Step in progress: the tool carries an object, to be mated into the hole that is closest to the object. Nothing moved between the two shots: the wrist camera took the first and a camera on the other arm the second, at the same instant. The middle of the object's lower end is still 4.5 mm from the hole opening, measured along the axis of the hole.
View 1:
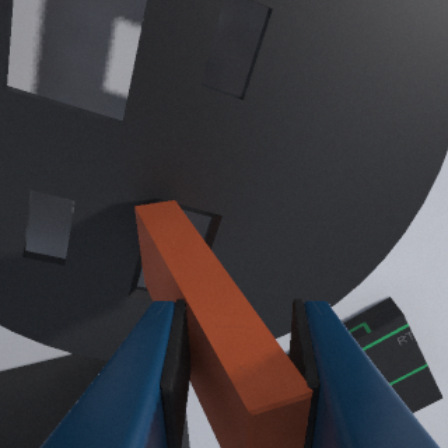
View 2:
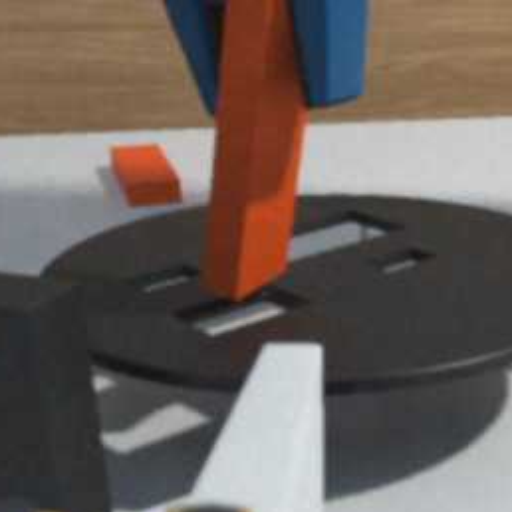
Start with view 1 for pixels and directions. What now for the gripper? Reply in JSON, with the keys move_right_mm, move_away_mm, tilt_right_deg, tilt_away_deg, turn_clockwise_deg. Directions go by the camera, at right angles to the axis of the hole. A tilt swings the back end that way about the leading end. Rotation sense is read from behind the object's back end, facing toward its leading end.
{"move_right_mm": 3.7, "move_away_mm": 7.3, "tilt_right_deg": -13, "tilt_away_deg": -2, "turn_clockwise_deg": 19}

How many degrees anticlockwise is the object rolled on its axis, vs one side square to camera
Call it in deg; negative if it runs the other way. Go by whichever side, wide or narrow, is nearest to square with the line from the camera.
-21

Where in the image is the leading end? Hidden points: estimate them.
(158, 242)

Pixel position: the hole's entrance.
(173, 257)

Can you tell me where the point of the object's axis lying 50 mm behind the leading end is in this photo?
(225, 360)

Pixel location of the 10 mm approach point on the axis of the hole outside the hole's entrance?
(175, 275)

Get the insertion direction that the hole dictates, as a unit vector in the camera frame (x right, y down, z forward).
[-0.16, -0.58, 0.79]

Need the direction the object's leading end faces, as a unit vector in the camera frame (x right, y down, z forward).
[-0.38, -0.58, 0.72]

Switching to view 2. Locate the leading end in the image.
(244, 279)

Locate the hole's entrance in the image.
(241, 307)

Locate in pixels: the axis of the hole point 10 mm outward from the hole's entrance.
(238, 269)

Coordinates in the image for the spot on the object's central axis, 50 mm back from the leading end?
(266, 86)

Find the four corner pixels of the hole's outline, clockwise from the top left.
(177, 314), (266, 287), (303, 301), (214, 330)

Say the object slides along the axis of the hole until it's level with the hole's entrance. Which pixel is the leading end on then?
(245, 296)

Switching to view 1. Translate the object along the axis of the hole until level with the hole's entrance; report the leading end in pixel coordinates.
(158, 235)

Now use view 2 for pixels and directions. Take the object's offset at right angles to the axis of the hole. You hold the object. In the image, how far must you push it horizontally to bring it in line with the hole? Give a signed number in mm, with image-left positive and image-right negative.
+1.2 mm

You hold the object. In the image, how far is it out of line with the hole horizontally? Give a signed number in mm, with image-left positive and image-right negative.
-1.2 mm
